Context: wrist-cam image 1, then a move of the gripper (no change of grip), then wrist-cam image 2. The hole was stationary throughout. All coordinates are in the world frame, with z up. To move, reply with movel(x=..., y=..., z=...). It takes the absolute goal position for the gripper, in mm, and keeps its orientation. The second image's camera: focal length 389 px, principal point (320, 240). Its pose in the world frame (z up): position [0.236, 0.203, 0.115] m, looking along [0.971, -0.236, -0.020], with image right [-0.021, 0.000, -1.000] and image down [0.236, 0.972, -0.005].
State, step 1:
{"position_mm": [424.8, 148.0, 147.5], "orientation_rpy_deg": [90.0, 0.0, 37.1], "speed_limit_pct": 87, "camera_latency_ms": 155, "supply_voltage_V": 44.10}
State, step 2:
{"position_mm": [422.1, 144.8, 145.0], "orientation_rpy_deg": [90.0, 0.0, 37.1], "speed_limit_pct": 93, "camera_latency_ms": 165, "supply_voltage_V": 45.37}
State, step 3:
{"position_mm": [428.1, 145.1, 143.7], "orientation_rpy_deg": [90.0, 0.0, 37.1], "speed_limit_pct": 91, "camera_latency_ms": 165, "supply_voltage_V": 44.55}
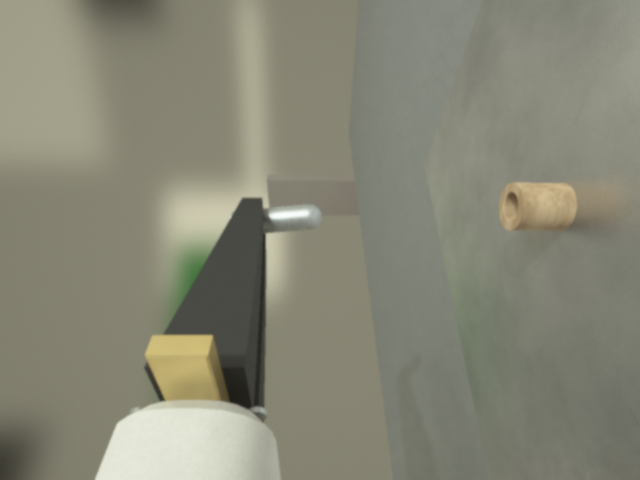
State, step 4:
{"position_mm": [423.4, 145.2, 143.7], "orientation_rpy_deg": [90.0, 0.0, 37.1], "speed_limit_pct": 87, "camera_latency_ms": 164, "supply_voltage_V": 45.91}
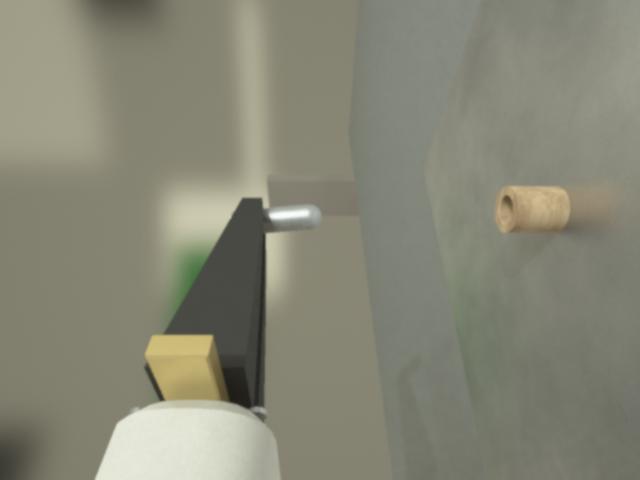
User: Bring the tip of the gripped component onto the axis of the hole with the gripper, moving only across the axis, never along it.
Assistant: movel(x=420.2, y=142.5, z=143.7)
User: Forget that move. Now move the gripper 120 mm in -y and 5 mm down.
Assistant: movel(x=423.4, y=25.2, z=138.7)
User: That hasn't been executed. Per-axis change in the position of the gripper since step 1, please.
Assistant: [-1.4, -2.8, -3.8]
